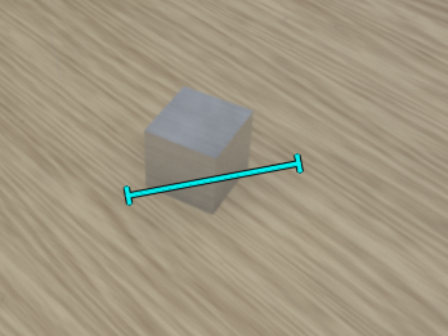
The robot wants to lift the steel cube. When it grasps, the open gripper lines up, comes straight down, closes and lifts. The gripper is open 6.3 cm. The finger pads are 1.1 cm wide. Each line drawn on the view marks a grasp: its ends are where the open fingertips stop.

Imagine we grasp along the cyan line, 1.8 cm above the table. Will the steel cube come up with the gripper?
No.
